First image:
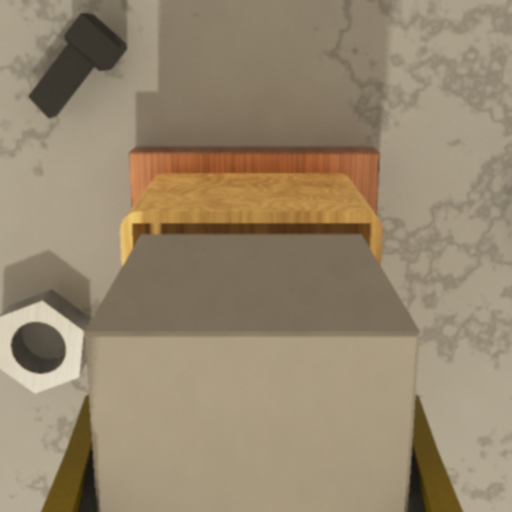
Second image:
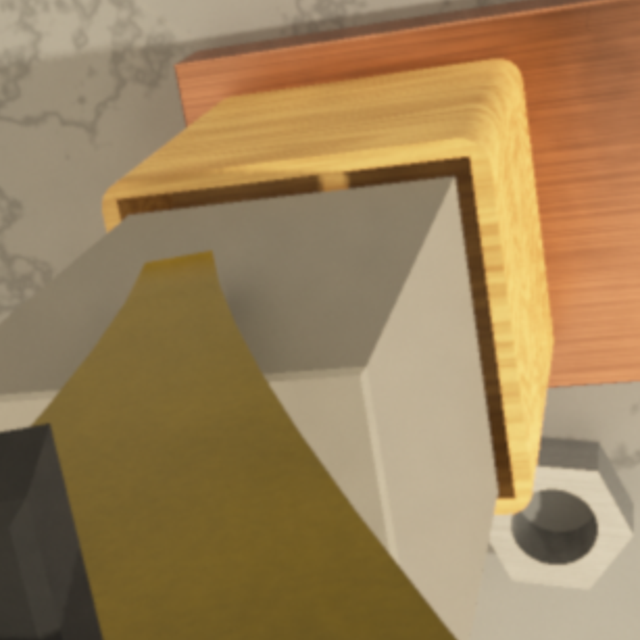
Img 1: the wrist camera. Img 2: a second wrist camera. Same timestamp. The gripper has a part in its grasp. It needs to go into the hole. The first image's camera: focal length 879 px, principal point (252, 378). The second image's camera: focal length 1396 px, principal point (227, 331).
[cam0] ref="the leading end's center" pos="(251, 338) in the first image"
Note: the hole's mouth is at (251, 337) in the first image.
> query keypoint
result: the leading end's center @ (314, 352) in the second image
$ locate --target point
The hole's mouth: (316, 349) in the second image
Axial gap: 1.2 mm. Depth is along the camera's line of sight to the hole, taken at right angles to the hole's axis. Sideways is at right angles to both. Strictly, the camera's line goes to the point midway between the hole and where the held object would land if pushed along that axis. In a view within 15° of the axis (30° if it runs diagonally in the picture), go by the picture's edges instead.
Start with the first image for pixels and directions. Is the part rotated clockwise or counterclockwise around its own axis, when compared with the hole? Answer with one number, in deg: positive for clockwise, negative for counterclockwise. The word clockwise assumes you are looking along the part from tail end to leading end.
0
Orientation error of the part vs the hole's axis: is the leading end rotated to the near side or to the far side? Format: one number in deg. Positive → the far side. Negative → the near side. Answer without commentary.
0
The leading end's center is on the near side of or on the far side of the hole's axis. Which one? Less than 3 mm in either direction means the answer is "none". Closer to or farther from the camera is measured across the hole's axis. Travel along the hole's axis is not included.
none
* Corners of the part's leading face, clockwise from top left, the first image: (143, 236), (358, 236), (350, 432), (152, 433)
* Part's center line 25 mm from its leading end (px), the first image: (251, 378)
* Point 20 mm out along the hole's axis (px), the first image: (251, 368)
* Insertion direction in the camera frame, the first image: [0.00, -0.35, 0.94]
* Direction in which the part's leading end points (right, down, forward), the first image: [0.00, -0.35, 0.94]
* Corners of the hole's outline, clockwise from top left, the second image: (116, 199), (470, 155), (515, 498), (184, 514)
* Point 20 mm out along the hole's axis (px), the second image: (285, 404)
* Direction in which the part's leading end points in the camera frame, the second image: [0.26, -0.35, 0.90]
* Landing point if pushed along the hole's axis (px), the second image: (315, 349)
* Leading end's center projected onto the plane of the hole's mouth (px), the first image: (251, 337)
